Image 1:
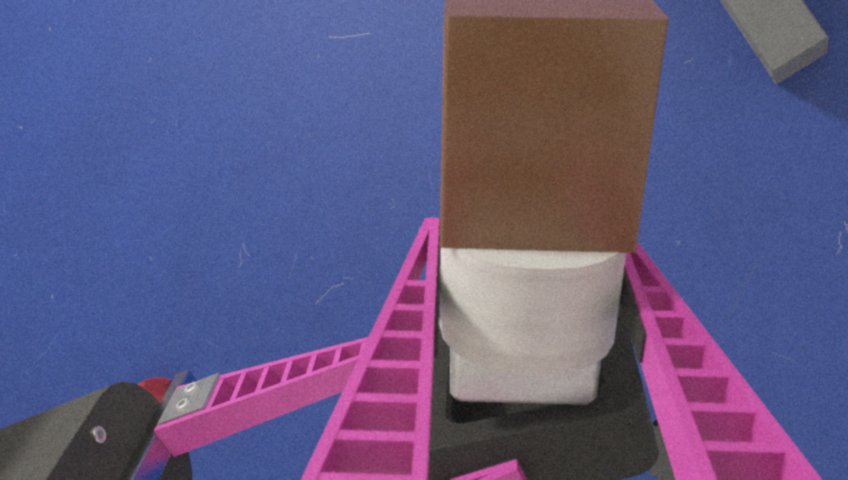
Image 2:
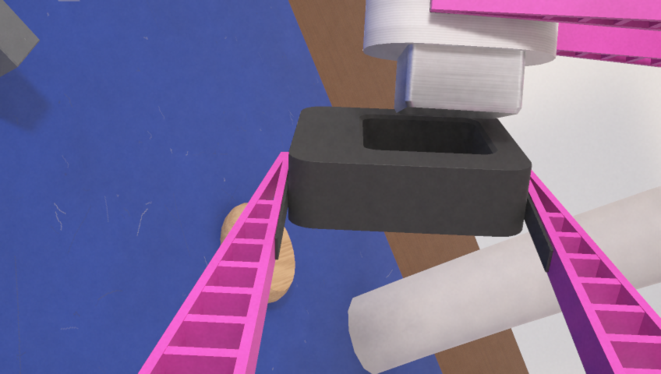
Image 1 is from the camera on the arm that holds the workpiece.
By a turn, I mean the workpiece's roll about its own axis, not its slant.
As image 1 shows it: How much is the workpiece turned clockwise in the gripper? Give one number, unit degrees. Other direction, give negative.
0.0
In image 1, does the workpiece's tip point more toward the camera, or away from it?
Away
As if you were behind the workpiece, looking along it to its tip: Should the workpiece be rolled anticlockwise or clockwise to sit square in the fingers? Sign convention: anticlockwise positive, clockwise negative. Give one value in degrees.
0.0
